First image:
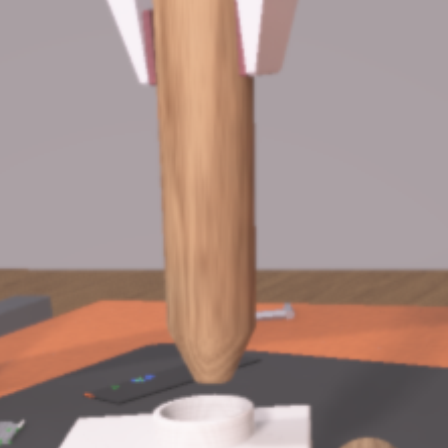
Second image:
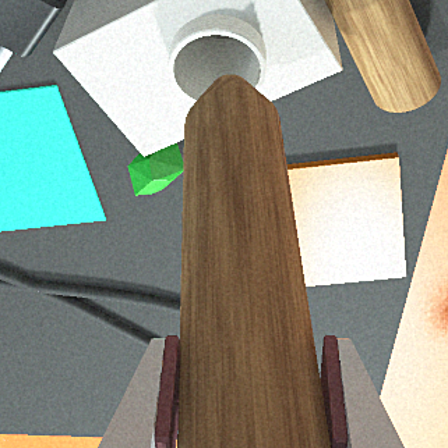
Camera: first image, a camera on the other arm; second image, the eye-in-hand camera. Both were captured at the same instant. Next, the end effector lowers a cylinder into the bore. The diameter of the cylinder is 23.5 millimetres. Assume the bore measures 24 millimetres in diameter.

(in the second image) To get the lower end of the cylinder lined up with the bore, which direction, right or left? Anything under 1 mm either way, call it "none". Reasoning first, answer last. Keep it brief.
Tip at (230, 89), bore at (216, 71)
Gap along the axis ≈ 8.5 mm
Pushed straight in, it lands at (230, 69)
Its miss has a component of 13.8 px right
Scale that way ≈ 3.66 px/mm
Offset = 13.8 / 3.66 = 3.8 mm
Final answer: left
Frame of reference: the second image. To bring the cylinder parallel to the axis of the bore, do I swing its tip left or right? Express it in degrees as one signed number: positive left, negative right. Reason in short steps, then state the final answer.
Tip at (230, 89)
50 mm back along its center line: (240, 245)
If it were straight, that would be at (223, 246)
The difference has a component of 16.9 px right
At about 4.99 px/mm, that's 16.9 / 4.99 = 3.4 mm
Its tail end leans asin(3.4 / 50) = 4° that way, so its tip points left
Final answer: -4
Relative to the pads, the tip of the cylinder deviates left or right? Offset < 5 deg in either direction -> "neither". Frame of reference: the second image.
neither
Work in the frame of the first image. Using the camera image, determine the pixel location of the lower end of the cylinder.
(213, 378)
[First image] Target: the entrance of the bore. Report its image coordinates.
(203, 408)
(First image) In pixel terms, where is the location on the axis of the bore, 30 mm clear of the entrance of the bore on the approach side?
(193, 297)
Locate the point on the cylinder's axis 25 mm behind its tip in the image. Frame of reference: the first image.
(210, 284)
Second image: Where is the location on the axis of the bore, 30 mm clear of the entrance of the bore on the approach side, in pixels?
(211, 148)
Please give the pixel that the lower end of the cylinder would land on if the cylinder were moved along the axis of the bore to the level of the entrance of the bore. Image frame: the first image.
(215, 409)
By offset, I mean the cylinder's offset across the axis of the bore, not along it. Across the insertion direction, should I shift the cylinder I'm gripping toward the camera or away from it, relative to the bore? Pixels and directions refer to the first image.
I should shift it away from the camera.
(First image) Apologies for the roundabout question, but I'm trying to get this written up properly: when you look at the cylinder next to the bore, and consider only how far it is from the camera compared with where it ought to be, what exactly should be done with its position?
Move it farther from the camera
